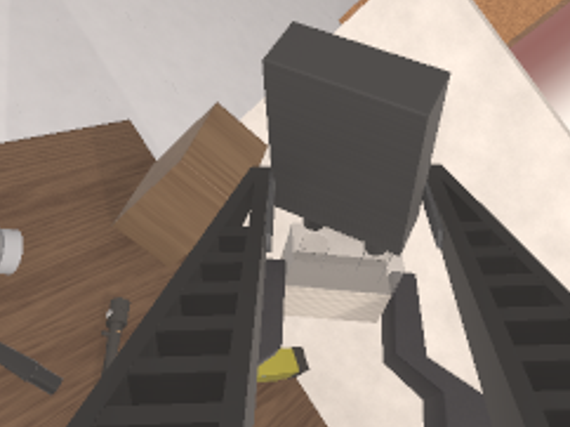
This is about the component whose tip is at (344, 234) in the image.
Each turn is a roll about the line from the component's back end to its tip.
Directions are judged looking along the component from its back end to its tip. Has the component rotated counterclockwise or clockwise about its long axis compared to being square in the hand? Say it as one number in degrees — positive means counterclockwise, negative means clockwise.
-26.9
